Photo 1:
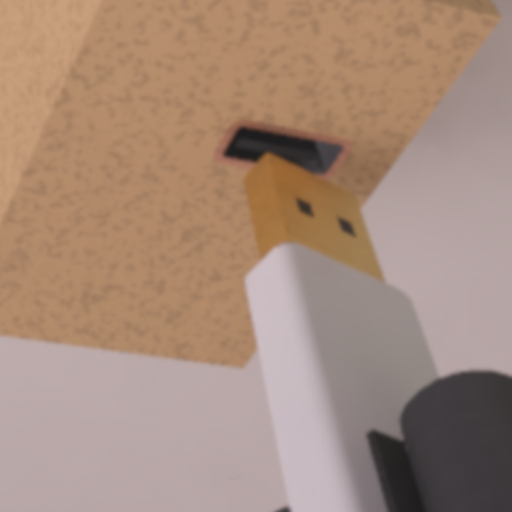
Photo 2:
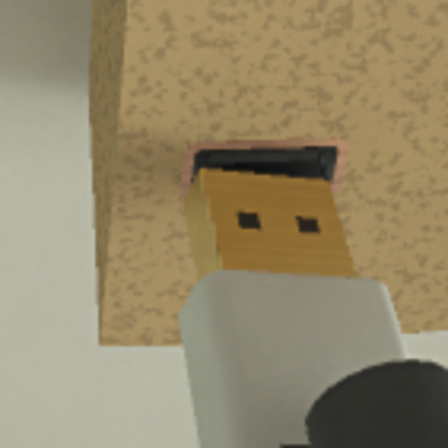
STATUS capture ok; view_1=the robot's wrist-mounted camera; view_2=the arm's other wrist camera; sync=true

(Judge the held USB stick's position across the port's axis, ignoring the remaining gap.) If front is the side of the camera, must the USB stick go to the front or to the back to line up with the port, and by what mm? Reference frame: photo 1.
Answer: To the front, 1.4 mm.

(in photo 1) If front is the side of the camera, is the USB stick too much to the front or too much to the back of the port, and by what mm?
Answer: Too much to the back, 1.4 mm.

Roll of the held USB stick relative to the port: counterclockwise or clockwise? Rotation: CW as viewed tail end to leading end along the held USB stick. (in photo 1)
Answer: clockwise

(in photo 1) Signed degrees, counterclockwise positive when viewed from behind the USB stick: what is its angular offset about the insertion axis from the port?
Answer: -14

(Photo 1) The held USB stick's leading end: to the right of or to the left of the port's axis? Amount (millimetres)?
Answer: 0.6 mm right

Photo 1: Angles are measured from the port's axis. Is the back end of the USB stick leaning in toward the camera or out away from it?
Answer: toward

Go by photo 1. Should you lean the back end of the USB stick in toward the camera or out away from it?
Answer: away

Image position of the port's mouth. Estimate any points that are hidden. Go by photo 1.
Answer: (283, 150)

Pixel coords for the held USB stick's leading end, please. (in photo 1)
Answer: (299, 185)

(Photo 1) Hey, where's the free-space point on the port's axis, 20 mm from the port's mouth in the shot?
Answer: (335, 334)

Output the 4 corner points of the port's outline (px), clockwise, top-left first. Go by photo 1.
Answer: (239, 124), (346, 145), (324, 175), (219, 156)

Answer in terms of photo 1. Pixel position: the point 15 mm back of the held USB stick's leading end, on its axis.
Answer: (336, 316)

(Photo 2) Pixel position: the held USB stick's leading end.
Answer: (256, 190)

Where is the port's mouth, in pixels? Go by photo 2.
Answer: (264, 169)

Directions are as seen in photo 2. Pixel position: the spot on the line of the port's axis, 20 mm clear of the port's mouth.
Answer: (298, 342)

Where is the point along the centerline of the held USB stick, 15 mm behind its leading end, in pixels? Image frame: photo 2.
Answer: (290, 329)

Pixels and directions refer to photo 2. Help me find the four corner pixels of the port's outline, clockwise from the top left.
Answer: (195, 149), (340, 145), (330, 188), (189, 193)

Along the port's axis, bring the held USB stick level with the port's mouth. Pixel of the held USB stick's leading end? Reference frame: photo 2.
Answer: (250, 163)

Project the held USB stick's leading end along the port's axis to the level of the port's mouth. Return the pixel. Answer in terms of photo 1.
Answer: (290, 157)
